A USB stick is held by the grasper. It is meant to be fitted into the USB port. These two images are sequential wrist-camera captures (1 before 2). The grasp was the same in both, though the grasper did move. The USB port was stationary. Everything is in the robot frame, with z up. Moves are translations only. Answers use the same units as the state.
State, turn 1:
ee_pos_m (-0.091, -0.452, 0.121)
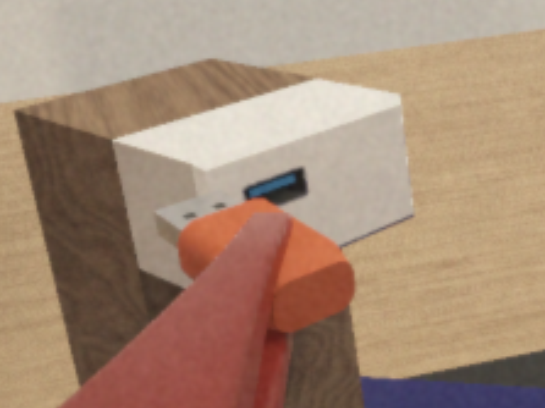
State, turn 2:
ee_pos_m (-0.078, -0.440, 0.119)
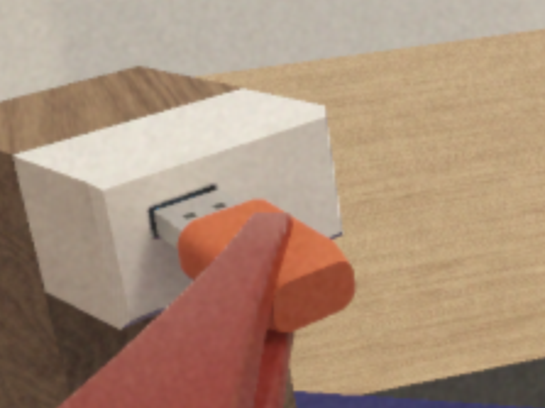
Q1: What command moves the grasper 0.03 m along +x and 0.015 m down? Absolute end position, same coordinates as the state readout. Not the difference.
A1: (-0.048, -0.440, 0.104)
